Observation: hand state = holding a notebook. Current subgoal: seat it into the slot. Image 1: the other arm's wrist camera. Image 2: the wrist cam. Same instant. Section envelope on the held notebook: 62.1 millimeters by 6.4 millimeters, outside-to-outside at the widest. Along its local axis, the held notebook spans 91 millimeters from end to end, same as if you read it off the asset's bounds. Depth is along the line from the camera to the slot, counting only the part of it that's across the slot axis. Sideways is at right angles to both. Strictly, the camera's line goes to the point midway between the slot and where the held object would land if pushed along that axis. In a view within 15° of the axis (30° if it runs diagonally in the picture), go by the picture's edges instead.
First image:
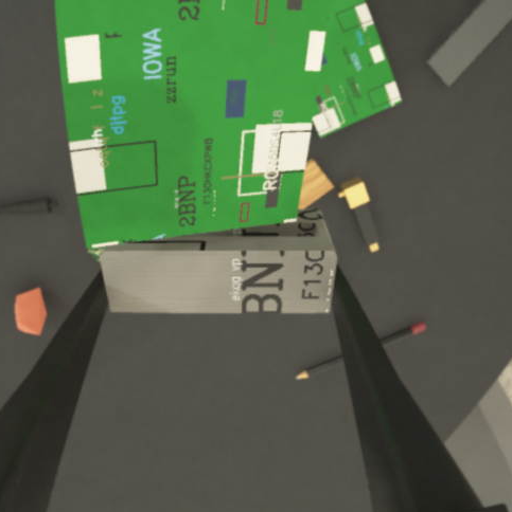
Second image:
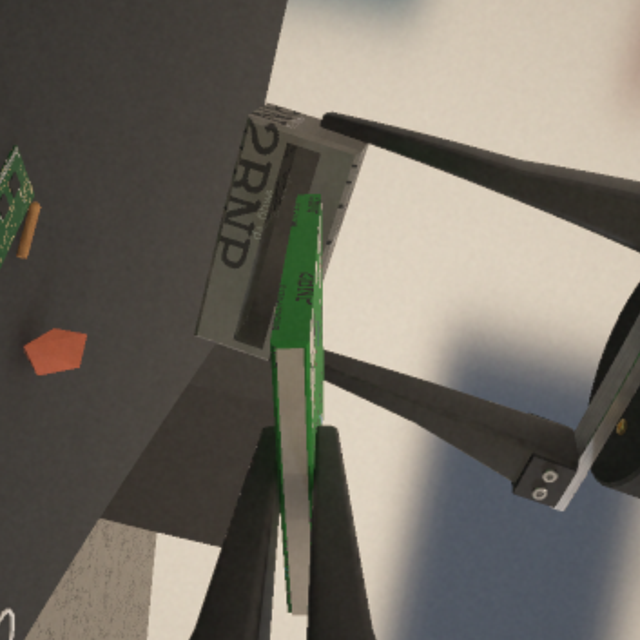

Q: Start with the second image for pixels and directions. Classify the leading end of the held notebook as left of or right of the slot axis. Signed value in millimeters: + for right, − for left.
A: +16

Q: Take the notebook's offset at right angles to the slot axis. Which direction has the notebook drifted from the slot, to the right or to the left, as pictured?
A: It has drifted to the right.

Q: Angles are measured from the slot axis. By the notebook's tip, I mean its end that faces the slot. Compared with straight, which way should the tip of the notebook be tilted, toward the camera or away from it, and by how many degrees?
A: Toward the camera, 6°

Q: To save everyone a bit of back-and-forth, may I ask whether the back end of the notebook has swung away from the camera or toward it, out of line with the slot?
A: Toward

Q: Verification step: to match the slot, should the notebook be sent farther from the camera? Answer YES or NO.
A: NO

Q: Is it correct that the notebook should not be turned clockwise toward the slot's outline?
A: No

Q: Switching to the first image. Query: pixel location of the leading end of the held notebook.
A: (193, 228)

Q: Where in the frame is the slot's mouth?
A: (219, 229)

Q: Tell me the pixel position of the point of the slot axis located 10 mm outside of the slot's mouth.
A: (218, 201)

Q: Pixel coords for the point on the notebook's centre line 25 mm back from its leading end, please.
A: (193, 151)

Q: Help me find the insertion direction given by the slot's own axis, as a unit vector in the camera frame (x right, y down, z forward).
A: [0.00, 0.85, 0.53]

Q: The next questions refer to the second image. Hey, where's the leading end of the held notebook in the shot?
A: (311, 299)

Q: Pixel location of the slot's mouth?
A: (273, 251)

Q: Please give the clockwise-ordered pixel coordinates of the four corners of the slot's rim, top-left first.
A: (287, 142), (321, 153), (262, 349), (233, 339)

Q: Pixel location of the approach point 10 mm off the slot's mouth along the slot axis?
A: (265, 264)

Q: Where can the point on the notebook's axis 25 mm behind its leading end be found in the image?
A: (308, 337)

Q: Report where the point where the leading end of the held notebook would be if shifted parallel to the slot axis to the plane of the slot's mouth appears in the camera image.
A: (316, 287)

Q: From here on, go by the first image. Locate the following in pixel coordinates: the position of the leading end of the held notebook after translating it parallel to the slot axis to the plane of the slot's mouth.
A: (194, 252)
